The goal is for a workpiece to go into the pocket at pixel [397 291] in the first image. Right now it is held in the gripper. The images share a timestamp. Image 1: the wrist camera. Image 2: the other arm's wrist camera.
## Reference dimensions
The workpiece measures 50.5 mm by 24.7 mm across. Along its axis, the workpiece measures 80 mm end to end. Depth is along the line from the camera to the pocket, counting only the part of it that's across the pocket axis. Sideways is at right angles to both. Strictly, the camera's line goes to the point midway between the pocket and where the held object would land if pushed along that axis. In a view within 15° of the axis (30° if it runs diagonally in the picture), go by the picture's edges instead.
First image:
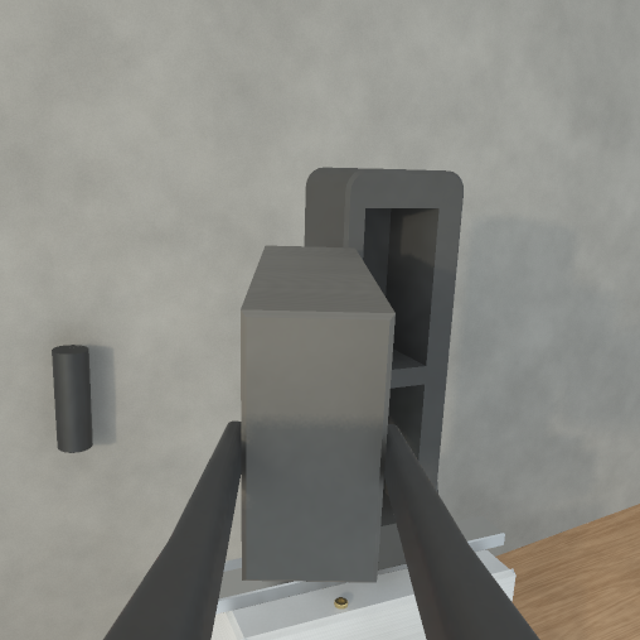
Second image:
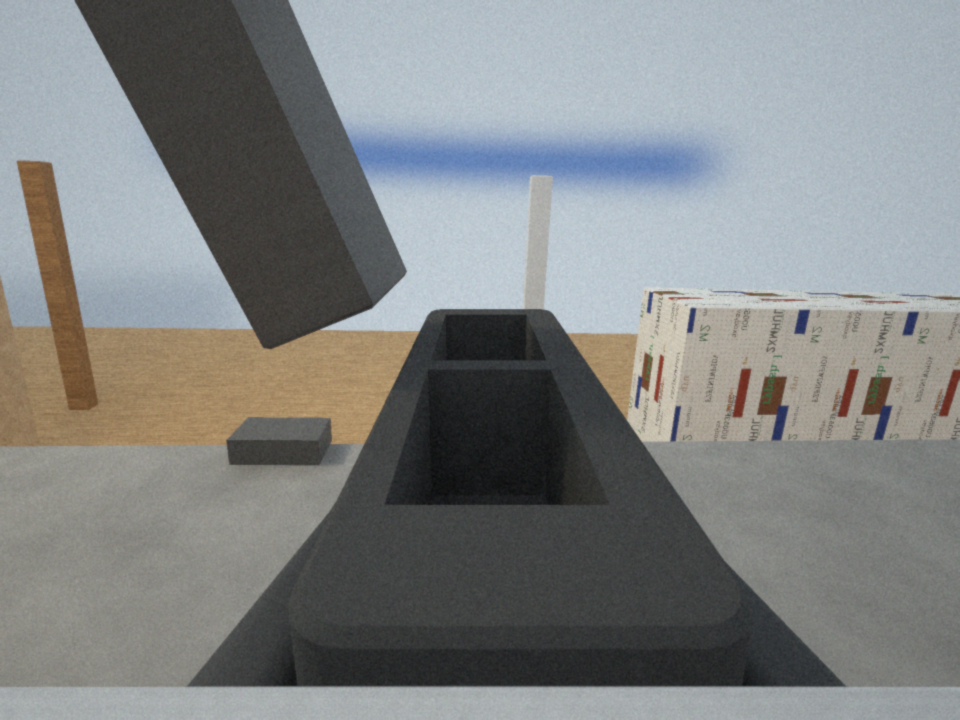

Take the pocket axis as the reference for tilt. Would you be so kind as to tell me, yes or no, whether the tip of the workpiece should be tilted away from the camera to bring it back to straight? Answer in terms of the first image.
No
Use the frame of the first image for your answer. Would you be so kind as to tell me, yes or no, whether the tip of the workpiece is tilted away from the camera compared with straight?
Yes
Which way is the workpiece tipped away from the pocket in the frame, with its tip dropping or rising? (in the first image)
rising
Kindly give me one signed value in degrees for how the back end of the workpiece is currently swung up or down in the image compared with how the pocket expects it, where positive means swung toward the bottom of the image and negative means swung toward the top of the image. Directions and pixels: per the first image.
+9.8°
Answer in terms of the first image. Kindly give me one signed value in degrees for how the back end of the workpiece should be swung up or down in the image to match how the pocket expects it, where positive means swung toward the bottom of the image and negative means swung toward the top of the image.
-9.8°
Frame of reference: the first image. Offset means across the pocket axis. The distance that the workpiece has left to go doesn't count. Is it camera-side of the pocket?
Yes.
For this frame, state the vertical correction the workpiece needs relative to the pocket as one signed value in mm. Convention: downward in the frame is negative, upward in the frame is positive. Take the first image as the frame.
+23.1 mm
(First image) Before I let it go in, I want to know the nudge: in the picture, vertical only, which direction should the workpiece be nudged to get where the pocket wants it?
Up
